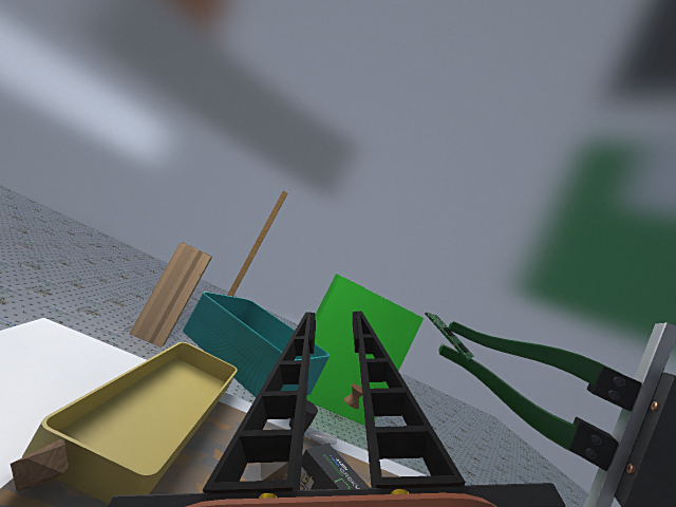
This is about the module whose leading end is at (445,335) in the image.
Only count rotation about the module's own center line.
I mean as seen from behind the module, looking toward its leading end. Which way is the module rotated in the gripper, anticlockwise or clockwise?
Anticlockwise
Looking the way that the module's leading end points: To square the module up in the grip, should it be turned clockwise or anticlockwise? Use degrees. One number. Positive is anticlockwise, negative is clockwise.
-24
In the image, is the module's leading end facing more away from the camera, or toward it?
Toward
